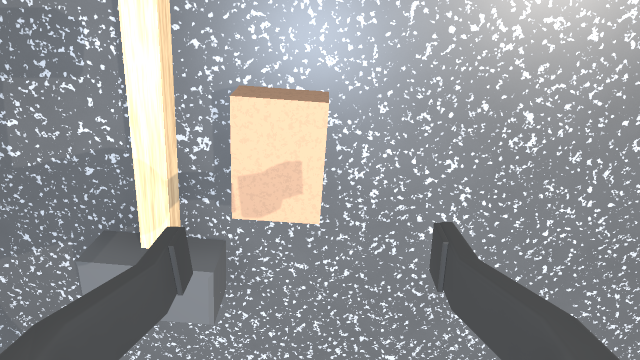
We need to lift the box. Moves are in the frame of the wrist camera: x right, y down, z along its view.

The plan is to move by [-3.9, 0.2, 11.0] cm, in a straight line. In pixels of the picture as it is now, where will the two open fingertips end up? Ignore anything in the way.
[182, 225] and [326, 222]

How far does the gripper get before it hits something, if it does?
All the way

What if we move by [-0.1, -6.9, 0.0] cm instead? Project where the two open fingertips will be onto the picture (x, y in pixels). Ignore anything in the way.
[188, 75] and [429, 70]

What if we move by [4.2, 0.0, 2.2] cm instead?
[298, 242] and [512, 238]

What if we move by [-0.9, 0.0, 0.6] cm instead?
[170, 248] and [404, 244]

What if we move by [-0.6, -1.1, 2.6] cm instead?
[195, 217] and [403, 213]

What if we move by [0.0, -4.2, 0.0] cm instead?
[189, 144] and [431, 140]

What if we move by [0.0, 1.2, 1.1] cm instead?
[197, 273] and [424, 270]

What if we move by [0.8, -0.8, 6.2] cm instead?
[240, 217] and [416, 214]

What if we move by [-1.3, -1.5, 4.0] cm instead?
[187, 206] and [381, 203]
